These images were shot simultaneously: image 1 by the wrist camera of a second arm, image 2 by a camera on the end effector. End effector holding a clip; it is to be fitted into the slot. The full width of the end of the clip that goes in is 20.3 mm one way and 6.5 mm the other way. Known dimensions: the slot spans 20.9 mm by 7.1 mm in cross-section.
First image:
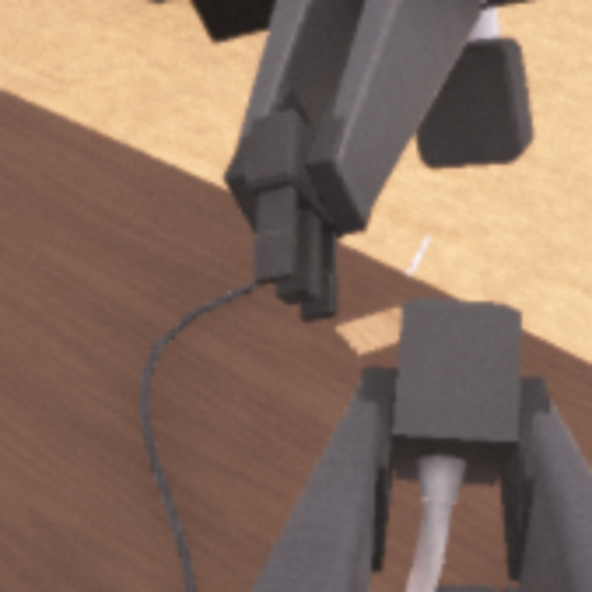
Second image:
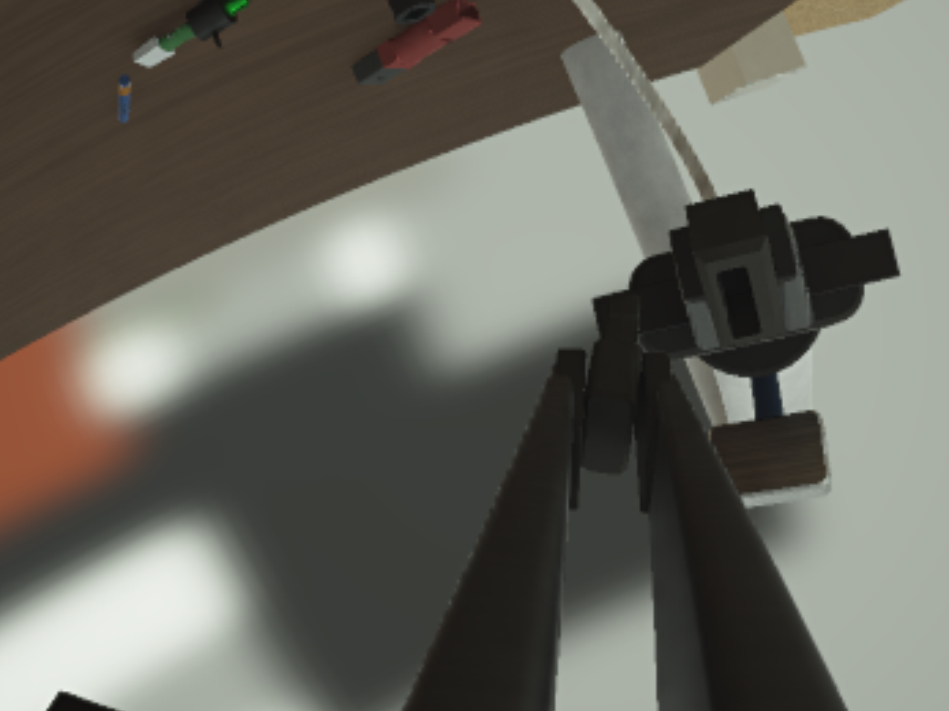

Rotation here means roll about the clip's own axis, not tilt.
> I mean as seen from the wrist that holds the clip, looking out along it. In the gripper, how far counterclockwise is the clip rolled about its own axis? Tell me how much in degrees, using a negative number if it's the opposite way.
0
